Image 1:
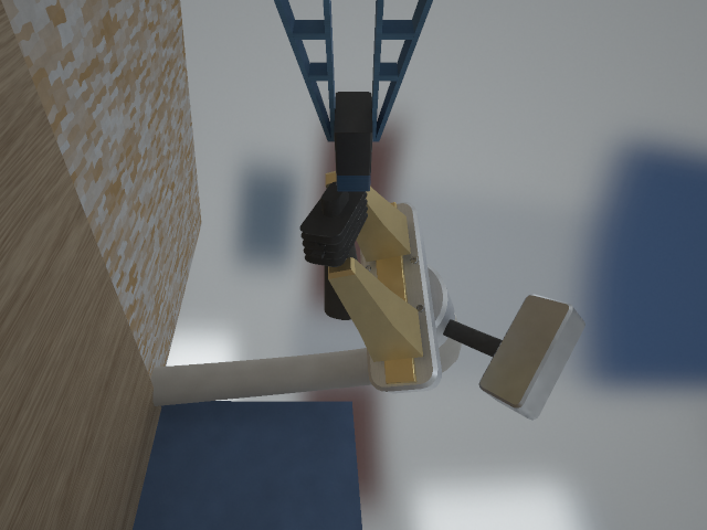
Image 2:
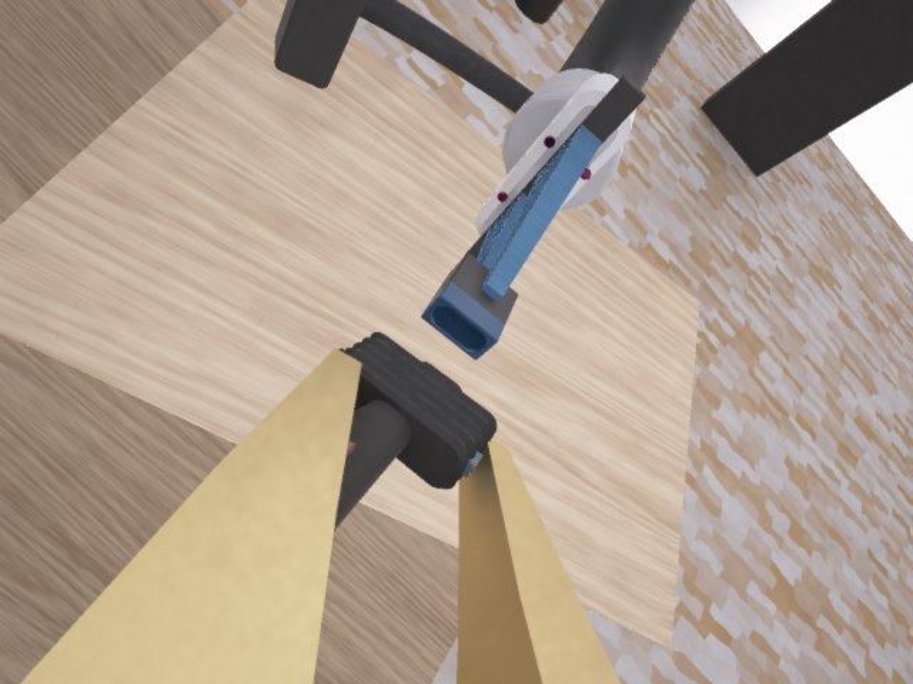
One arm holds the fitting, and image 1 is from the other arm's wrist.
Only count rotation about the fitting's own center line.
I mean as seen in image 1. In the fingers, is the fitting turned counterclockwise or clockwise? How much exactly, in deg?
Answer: clockwise, 19.3 degrees
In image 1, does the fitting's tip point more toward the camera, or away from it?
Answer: toward
